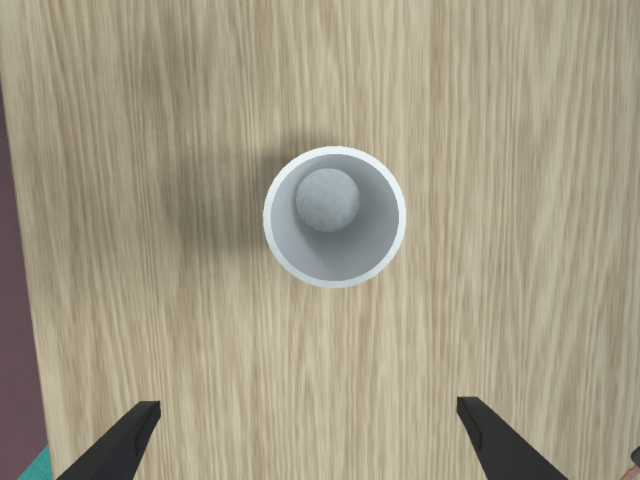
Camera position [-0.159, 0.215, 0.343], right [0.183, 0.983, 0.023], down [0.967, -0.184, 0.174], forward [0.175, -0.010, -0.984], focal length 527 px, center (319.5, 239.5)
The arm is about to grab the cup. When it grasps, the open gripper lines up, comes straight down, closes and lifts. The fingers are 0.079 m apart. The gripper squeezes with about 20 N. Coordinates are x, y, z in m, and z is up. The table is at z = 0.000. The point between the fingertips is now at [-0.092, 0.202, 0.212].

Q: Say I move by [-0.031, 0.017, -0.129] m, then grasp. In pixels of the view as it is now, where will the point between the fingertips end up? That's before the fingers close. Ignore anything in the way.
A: [331, 216]

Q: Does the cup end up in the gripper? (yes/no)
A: yes

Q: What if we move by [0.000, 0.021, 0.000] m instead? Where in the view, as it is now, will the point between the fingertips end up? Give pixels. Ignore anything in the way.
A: [385, 392]

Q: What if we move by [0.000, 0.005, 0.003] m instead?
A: [329, 407]

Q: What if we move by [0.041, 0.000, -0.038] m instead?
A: [330, 458]

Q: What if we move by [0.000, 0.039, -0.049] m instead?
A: [416, 320]
